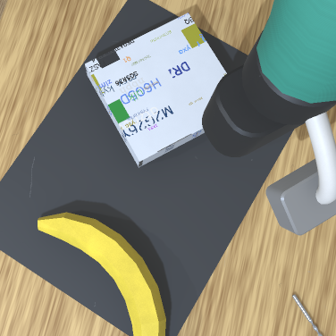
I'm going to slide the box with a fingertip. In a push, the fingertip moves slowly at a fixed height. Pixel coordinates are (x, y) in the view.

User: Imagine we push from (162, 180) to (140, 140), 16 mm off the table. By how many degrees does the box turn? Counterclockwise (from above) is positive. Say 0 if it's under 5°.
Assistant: -13

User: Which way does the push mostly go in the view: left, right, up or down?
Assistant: up
